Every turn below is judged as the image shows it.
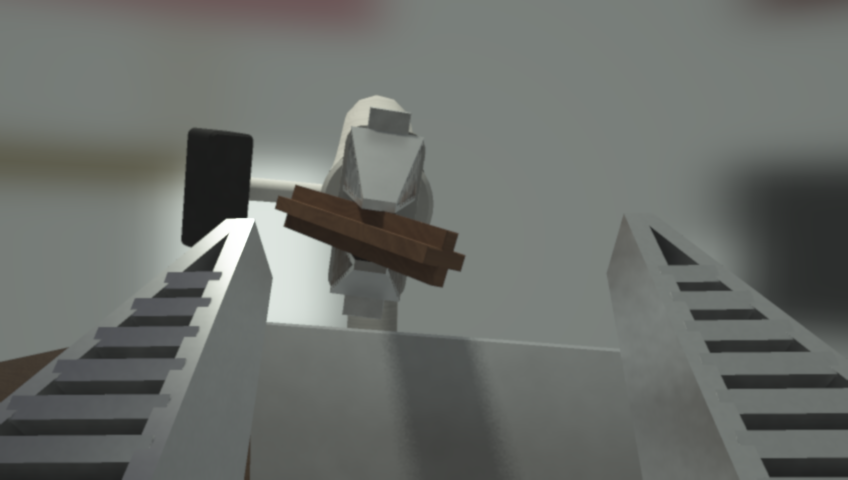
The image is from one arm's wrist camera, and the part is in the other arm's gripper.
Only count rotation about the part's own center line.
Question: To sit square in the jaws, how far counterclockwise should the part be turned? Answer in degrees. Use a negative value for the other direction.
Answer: 11
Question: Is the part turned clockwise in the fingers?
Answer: yes
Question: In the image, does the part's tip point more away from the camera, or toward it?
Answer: toward
